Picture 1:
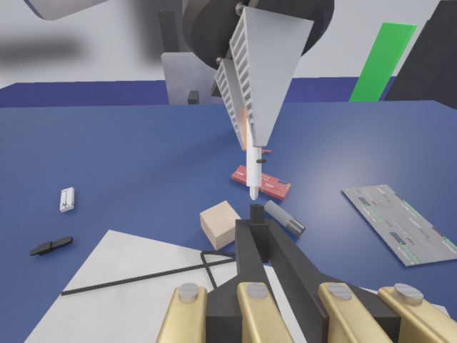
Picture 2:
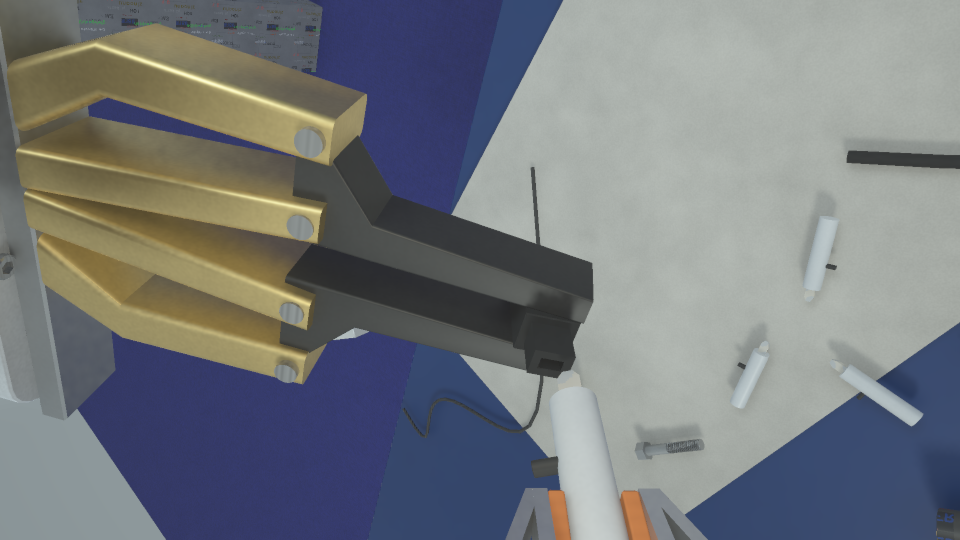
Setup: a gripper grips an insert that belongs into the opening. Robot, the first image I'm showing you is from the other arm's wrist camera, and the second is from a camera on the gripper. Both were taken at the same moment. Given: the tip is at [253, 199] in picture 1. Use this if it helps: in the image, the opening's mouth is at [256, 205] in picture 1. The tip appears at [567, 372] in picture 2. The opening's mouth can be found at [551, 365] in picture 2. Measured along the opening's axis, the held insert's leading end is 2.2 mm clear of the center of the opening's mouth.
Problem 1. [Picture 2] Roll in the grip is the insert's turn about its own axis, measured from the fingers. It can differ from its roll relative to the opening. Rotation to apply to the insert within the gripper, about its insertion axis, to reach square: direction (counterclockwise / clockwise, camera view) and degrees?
clockwise, 15°
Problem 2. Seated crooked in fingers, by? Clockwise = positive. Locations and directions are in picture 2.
-15°
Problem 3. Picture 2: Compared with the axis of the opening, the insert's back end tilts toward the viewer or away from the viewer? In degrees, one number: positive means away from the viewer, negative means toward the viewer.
0
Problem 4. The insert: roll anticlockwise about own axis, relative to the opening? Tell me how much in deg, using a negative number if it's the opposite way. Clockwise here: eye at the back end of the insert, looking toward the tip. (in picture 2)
28
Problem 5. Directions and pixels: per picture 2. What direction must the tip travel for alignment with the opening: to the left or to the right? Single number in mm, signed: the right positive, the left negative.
-2
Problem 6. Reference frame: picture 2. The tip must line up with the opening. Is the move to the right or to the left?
left
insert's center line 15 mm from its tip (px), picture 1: [253, 167]
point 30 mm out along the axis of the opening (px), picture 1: [256, 139]
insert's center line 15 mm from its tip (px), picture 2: [580, 445]
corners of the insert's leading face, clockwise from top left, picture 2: [562, 371], [572, 370], [573, 373], [562, 375]
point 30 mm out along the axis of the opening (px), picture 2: [575, 528]
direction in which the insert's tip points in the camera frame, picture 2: [0.00, -0.55, 0.84]
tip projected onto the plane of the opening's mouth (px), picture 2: [565, 363]
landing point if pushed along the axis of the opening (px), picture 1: [253, 204]
